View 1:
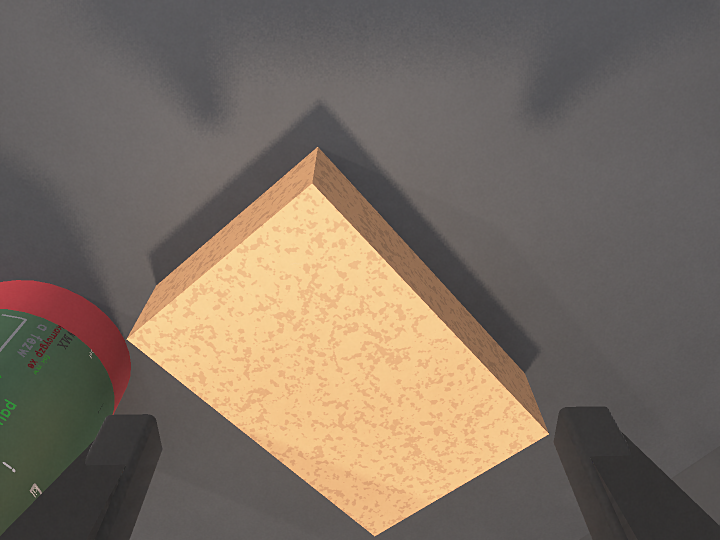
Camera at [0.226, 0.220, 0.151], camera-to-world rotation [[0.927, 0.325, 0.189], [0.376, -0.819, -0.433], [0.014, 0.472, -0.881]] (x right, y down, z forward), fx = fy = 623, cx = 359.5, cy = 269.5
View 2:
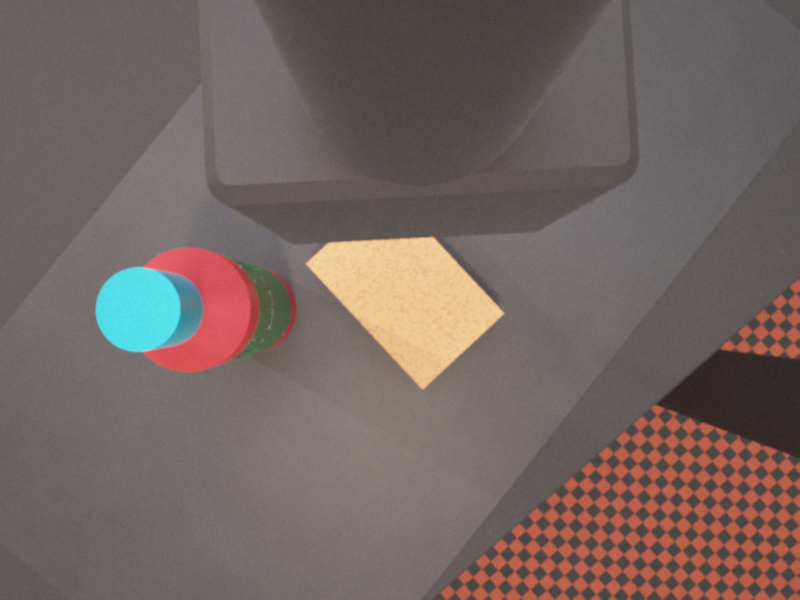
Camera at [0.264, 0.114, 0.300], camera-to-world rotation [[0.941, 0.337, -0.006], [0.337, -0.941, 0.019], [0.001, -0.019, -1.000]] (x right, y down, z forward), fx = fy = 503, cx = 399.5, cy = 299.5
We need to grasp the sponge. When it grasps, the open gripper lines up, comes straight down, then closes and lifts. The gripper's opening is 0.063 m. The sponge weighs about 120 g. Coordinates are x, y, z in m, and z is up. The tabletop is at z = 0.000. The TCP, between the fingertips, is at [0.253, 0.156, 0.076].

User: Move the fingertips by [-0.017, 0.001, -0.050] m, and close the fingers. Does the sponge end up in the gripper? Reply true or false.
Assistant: false
